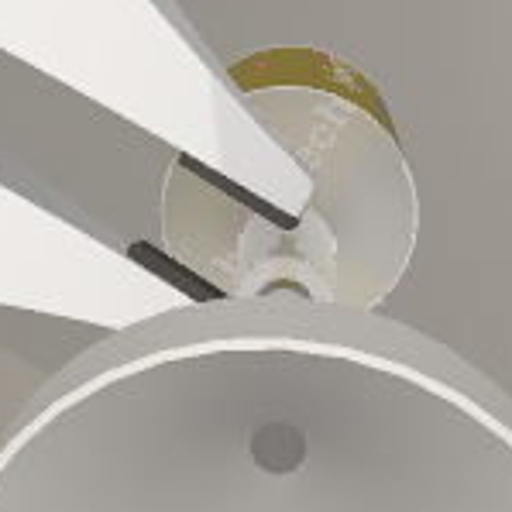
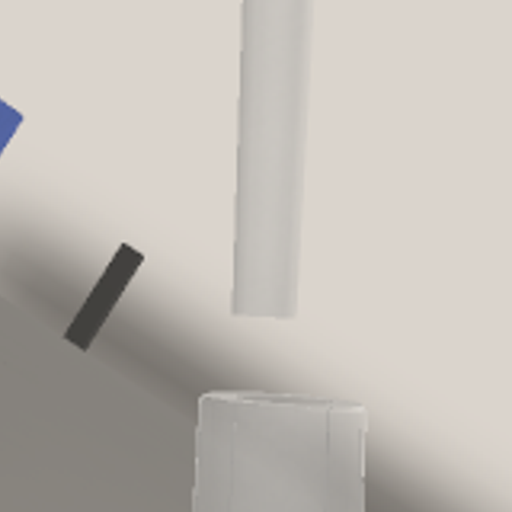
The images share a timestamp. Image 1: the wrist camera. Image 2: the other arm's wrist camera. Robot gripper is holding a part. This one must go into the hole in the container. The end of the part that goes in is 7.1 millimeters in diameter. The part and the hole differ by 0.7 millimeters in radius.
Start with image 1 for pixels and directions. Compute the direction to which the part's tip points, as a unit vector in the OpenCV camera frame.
[0.11, -0.17, 0.98]
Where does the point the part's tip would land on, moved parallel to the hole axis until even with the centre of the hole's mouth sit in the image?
x=284, y=293
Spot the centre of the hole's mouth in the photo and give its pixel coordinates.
x=283, y=308
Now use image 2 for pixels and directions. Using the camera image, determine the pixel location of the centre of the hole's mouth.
x=282, y=399
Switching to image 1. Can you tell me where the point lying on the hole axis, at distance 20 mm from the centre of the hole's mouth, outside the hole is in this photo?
x=281, y=357
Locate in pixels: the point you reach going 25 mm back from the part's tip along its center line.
x=281, y=375
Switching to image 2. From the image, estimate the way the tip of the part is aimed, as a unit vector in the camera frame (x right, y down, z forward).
[-0.06, 0.99, -0.13]
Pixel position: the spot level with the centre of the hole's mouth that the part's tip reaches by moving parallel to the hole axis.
x=260, y=398
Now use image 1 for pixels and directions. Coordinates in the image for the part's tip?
x=283, y=309
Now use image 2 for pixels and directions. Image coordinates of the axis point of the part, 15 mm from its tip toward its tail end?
x=271, y=147
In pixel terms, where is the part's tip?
x=264, y=316
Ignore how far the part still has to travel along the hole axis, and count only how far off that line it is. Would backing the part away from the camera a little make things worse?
No
